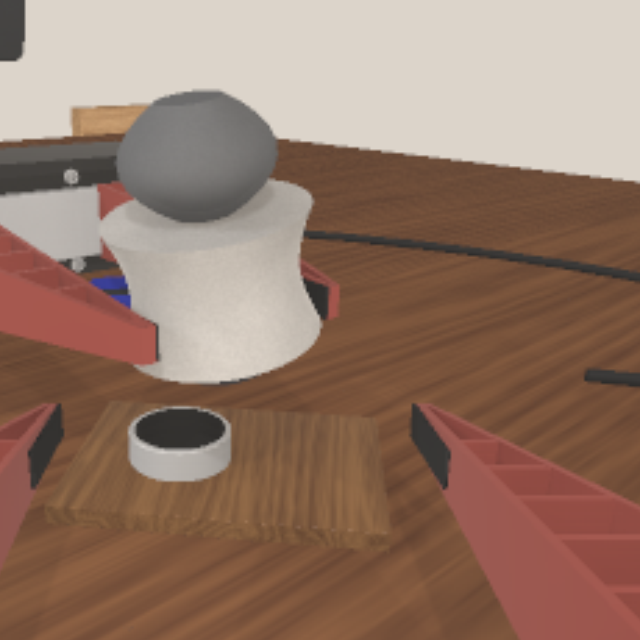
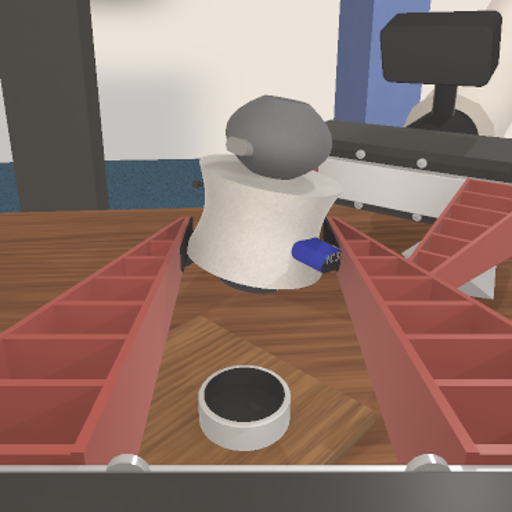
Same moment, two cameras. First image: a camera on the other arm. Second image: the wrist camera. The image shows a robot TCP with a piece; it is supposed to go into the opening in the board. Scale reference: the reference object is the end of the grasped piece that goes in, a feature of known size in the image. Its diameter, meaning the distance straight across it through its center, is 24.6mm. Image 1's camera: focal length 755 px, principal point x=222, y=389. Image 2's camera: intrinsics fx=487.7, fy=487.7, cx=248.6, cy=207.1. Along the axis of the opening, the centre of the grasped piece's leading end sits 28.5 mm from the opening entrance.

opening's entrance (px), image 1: x=180, y=428
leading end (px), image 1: x=226, y=360
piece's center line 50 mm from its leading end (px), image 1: x=195, y=149
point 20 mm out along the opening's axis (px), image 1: x=179, y=361
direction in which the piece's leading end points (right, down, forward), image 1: [0.13, 0.85, 0.52]
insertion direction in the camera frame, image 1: [-0.01, 0.91, 0.41]
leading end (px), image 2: x=249, y=277
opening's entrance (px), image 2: x=244, y=392
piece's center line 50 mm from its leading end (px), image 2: x=279, y=132
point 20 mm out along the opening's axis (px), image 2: x=244, y=337
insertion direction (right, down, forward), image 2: [0.00, 0.95, 0.31]
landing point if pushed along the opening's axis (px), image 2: x=249, y=348
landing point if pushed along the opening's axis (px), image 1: x=224, y=463
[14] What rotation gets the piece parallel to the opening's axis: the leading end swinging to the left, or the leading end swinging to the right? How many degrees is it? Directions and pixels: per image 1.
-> left, 8.1 degrees
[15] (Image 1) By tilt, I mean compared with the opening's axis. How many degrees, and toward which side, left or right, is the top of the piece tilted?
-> 8.1 degrees, left
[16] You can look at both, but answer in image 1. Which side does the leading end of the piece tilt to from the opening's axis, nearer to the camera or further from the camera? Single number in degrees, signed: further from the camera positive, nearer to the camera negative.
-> 7.0
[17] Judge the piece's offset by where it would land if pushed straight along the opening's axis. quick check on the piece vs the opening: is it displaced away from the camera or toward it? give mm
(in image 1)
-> toward the camera, 20.1 mm
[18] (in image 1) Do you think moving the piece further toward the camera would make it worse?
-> Yes
